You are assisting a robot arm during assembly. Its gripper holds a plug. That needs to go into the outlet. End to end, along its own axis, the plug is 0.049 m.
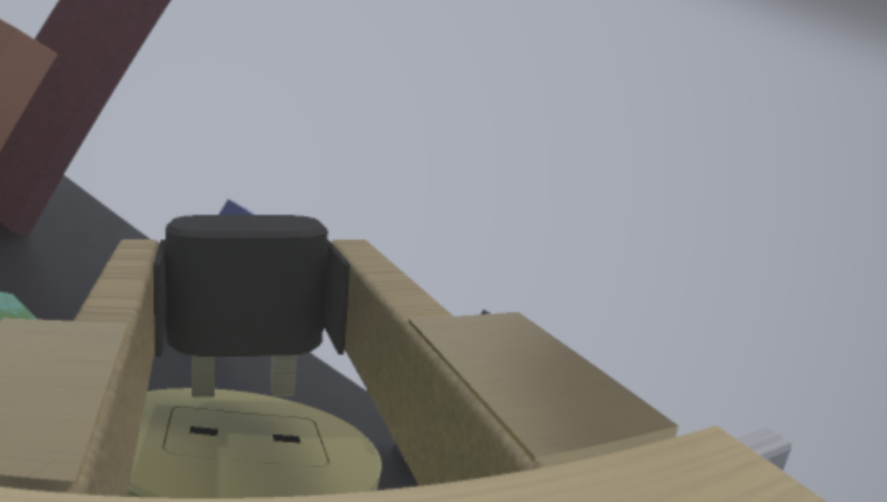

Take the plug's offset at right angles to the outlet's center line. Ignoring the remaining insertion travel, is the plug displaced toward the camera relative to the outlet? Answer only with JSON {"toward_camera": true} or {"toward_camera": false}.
{"toward_camera": false}
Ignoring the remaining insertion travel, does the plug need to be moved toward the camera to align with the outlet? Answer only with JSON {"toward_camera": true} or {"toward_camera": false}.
{"toward_camera": true}
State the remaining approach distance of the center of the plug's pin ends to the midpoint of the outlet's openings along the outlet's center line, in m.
0.008 m
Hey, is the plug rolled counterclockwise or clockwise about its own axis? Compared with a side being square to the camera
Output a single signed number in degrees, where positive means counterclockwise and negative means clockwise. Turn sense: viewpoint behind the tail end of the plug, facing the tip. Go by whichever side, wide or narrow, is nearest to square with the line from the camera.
4
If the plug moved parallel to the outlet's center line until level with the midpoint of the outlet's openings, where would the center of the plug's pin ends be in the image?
[239, 419]
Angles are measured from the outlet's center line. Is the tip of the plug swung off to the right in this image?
Yes.
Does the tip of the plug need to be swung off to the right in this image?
No.
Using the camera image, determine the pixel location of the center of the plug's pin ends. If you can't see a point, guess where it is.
[242, 394]
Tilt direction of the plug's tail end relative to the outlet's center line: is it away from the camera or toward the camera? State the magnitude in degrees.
toward, 8 degrees
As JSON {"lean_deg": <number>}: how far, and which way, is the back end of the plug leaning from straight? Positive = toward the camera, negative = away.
{"lean_deg": 8}
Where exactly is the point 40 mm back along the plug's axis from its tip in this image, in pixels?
[246, 256]
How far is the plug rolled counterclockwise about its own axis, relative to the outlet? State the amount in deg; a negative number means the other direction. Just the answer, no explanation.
3
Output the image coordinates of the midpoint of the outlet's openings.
[245, 435]
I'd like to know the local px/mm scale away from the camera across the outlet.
1.5
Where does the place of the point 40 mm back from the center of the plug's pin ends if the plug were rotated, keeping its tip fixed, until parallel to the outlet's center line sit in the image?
[260, 253]
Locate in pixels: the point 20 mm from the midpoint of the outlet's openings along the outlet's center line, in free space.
[254, 364]
